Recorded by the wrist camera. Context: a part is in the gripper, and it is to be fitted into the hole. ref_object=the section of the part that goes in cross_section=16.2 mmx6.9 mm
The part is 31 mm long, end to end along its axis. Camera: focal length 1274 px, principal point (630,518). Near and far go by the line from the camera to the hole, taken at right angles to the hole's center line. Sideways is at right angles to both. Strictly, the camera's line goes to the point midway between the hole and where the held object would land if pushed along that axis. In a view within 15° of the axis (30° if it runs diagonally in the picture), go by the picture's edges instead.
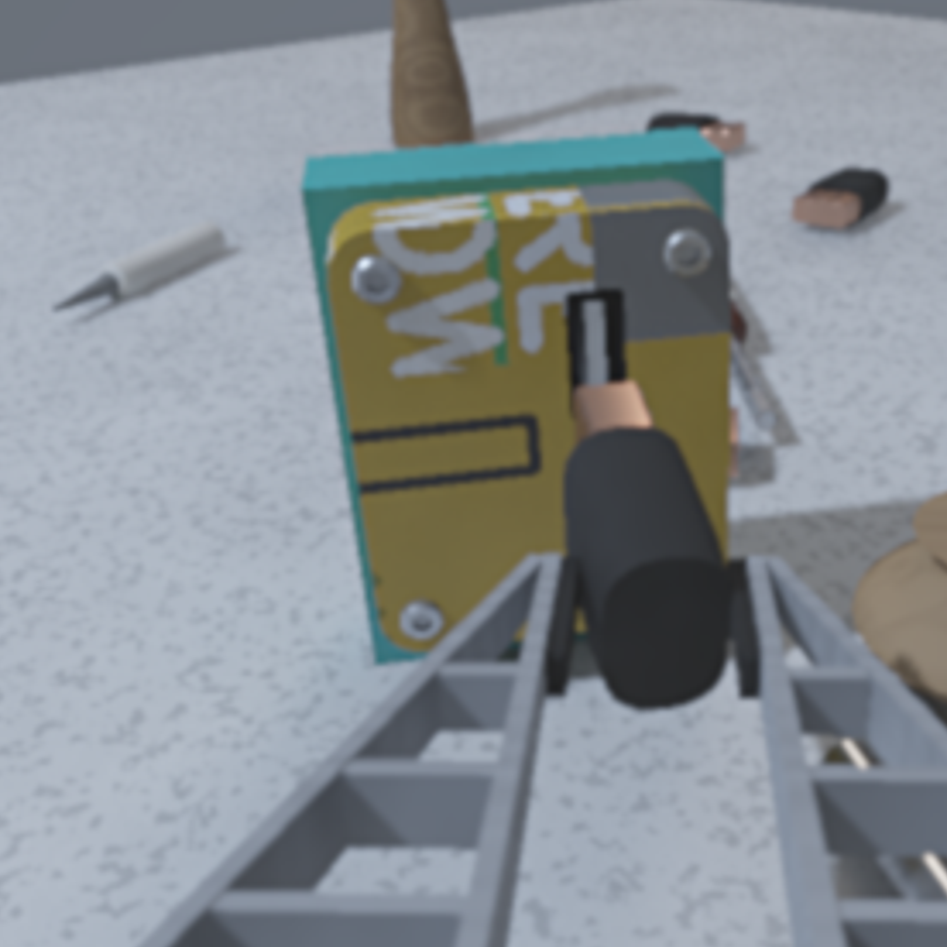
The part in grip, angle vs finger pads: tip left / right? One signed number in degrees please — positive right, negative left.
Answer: -12
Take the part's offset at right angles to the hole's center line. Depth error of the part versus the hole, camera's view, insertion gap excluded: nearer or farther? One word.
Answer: farther
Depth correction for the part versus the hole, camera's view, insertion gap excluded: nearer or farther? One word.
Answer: nearer
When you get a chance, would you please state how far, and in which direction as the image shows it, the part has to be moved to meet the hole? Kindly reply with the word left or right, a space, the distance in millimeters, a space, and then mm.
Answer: right 3.2 mm
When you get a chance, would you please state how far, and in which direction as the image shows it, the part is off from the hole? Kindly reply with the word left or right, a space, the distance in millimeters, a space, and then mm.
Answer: left 3.2 mm
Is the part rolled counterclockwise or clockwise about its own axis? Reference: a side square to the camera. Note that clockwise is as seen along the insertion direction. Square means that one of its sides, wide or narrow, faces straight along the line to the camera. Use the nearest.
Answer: clockwise
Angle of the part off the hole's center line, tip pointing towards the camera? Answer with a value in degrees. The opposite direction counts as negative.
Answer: 6
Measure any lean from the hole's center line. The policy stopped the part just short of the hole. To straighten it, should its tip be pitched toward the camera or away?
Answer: Its tip should be pitched away from the camera.
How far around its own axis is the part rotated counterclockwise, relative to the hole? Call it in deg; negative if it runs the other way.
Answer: -1
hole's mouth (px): (597,356)
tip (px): (606,451)
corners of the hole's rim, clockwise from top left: (563,292), (624,286), (629,416), (571,422)
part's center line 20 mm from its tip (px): (642,561)
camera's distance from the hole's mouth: 15.3 cm
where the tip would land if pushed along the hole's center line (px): (577,378)
